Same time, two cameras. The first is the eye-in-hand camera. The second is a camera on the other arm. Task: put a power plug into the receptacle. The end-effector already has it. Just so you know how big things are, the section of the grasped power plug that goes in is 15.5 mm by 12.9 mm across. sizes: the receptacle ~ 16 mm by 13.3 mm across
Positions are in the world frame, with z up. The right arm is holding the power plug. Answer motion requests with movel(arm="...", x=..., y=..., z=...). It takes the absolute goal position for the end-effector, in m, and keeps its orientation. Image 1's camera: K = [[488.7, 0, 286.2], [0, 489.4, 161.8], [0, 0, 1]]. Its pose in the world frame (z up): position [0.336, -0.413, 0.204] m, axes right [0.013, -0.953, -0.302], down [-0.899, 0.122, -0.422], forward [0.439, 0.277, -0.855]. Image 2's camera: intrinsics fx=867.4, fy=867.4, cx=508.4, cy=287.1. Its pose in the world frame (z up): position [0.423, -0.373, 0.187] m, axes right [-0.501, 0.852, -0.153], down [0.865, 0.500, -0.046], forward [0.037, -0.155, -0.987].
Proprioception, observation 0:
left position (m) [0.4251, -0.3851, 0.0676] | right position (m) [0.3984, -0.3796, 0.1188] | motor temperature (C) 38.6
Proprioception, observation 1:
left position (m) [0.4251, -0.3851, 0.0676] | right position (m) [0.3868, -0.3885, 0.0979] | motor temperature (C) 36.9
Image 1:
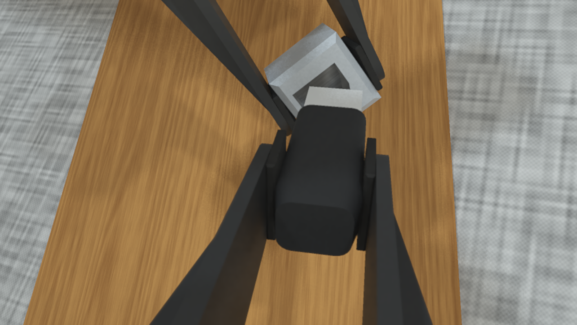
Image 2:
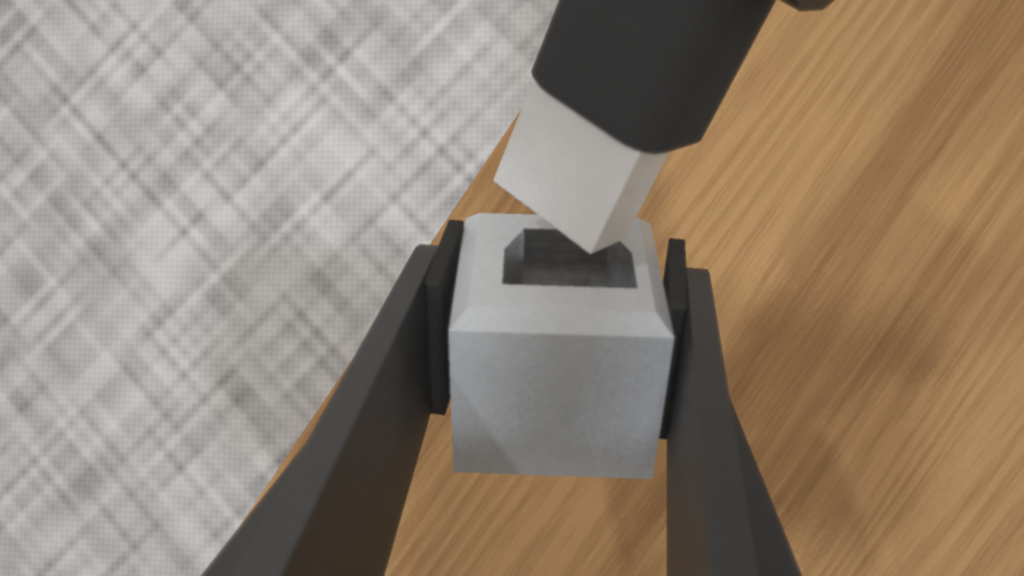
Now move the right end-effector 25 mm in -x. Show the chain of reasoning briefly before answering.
Now at [0.3868, -0.3885, 0.0979]
Move by [-0.0250, 0.0000, 0.0000]
x: 0.3868 - 0.0250 = 0.3618
y: -0.3885 + 0.0000 = -0.3885
z: 0.0979 + 0.0000 = 0.0979
=> movel(arm="right", x=0.3618, y=-0.3885, z=0.0979)

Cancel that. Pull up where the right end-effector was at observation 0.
[0.3984, -0.3796, 0.1188]

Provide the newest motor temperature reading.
36.9 C
